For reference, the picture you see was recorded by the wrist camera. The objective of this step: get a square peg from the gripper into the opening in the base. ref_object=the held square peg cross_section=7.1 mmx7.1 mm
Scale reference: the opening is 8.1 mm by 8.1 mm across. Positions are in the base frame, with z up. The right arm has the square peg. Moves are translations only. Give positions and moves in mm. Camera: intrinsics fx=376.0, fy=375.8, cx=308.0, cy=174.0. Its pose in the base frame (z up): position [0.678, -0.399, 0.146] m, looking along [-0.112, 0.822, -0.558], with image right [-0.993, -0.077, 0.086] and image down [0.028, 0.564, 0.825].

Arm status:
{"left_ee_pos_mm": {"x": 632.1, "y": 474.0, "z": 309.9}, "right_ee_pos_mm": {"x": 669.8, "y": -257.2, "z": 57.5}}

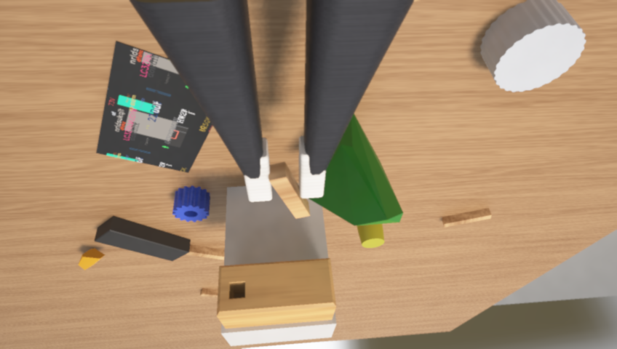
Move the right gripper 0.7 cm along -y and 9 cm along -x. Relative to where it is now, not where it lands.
{"x": -90.0, "y": -7.0, "z": 0.0}
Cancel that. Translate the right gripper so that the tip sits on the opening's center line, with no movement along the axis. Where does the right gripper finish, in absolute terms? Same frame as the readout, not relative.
{"x": 705.1, "y": -255.4, "z": 82.4}
